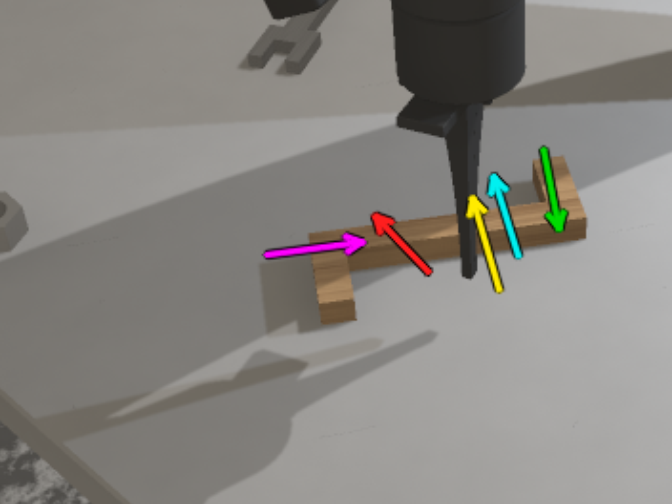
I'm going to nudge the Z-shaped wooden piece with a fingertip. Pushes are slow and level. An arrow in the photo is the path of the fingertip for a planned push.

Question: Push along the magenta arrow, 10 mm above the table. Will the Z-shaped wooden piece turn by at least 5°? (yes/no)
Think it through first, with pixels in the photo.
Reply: The push goes from (266, 254) to (361, 242).
In the photo, it goes mostly right.
The center of mass is at (448, 236).
The push's line passes through the center of mass.
Pushing right, through the center of mass, slides it with almost no turn.
Answer: no
